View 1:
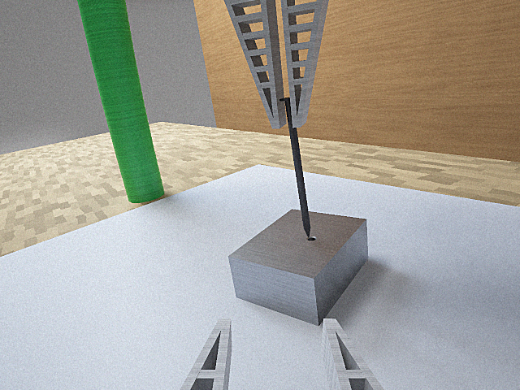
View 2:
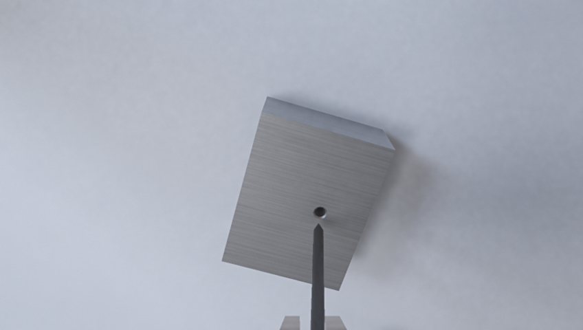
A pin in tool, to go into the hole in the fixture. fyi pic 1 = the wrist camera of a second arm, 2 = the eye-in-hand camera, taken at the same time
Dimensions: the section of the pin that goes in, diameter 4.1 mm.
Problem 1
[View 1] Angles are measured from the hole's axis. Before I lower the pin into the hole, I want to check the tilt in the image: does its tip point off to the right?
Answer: Yes
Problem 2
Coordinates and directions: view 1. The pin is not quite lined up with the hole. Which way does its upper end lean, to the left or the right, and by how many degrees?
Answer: To the left, 2°
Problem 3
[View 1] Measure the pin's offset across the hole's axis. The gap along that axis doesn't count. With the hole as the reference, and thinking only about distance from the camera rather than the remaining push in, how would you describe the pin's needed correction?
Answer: Further from the camera
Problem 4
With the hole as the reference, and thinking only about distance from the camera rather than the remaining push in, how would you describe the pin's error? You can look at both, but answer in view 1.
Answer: Closer to the camera than the target
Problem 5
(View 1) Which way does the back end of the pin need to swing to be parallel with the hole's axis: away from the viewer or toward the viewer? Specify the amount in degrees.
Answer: Toward, 2°
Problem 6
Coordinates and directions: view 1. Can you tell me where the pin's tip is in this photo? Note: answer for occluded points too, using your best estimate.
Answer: (308, 237)
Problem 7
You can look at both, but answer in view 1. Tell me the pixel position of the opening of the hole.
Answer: (311, 238)
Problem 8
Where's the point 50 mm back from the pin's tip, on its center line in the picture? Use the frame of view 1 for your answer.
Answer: (296, 153)
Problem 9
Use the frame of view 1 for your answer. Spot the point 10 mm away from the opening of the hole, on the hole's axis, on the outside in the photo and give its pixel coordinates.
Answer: (310, 223)
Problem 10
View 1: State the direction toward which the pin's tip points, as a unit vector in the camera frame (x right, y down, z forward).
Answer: [0.17, 0.94, 0.31]
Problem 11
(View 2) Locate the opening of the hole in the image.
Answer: (320, 212)
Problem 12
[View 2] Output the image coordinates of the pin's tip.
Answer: (318, 224)
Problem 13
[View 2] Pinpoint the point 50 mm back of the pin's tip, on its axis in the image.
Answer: (317, 300)
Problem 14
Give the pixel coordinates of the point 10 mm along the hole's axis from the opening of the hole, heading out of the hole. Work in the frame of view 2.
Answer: (321, 224)
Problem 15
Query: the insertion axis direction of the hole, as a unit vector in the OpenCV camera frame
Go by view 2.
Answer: [0.02, -0.36, 0.93]
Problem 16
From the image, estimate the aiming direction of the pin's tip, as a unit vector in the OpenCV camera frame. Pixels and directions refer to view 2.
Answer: [0.06, -0.35, 0.94]
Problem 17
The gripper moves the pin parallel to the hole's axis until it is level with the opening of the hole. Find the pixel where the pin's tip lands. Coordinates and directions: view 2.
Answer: (318, 221)
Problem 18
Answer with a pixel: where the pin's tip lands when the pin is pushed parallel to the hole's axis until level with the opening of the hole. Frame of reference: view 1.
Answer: (309, 241)
